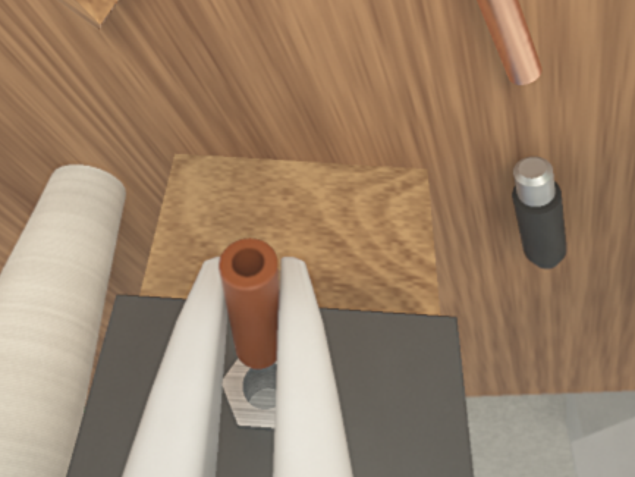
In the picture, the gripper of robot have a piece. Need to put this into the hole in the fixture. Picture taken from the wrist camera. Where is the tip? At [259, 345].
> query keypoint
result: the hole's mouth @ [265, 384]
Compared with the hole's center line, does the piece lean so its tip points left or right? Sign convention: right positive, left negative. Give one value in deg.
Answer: +0.8
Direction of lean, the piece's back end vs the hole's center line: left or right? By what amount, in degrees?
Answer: left, 0.8 degrees
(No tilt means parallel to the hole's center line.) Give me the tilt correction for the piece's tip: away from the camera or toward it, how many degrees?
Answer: Away from the camera, 3.1°
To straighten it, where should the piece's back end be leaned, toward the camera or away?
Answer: It should be leaned toward the camera.
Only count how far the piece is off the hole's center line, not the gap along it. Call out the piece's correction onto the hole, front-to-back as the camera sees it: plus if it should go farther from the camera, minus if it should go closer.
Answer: -1.9 mm
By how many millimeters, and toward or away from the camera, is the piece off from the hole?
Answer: 1.9 mm away from the camera.
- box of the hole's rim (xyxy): [242, 361, 288, 409]
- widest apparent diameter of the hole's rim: 48 px
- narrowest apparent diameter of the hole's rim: 46 px
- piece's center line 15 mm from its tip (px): [253, 306]
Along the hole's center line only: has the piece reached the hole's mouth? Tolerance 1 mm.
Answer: no
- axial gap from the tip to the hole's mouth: 16.5 mm
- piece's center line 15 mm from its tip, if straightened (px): [255, 310]
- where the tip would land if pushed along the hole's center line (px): [262, 375]
